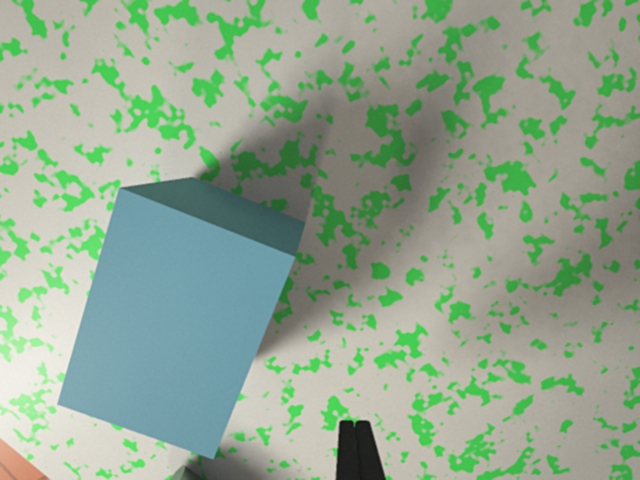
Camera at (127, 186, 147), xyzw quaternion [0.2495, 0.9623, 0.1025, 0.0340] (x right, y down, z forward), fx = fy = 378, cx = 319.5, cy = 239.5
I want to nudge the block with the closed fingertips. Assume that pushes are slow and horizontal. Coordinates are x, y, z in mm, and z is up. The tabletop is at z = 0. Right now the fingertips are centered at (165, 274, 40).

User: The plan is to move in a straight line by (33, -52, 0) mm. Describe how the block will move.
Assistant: It slides, and turns clockwise by about 25° (seen from above).
